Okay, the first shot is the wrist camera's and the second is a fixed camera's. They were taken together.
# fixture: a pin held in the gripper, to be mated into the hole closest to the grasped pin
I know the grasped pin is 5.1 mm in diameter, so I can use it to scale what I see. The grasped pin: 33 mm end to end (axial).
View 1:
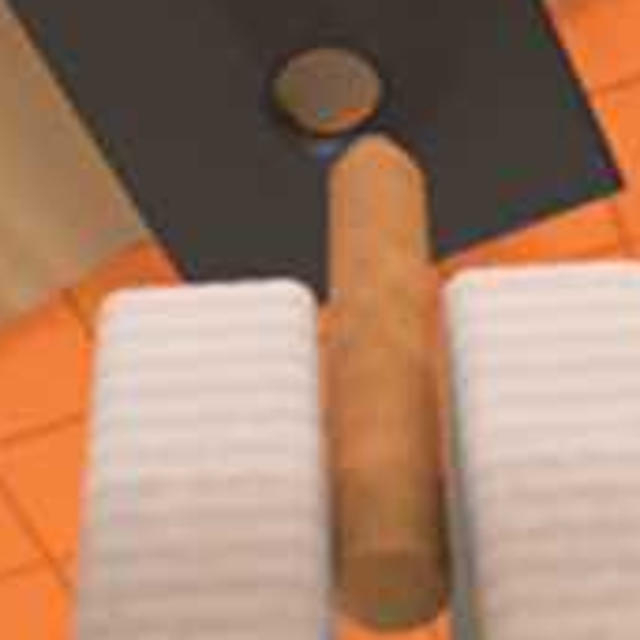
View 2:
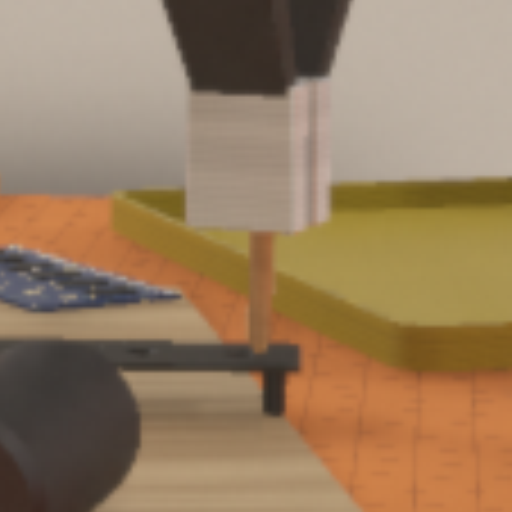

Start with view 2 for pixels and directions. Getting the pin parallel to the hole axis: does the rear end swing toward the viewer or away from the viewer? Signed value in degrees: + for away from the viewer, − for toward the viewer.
2

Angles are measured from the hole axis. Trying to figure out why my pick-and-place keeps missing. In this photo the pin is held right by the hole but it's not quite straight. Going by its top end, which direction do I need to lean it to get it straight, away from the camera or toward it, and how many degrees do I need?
Away from the camera, 2°

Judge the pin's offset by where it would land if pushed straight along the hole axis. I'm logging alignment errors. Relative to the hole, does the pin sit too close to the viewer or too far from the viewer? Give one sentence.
It sits too far from the viewer.

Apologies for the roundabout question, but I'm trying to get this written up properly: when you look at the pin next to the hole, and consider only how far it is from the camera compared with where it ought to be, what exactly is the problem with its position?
It's too far from the camera
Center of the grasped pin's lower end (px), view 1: (373, 153)
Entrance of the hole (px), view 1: (327, 101)
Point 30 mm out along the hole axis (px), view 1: (350, 479)
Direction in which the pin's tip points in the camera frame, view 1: [0.00, -0.64, 0.77]
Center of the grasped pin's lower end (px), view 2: (259, 352)
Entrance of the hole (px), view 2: (239, 353)
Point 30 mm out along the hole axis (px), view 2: (241, 211)
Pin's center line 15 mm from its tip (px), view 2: (261, 281)
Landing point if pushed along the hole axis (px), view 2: (259, 352)
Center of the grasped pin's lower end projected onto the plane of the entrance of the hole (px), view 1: (373, 152)
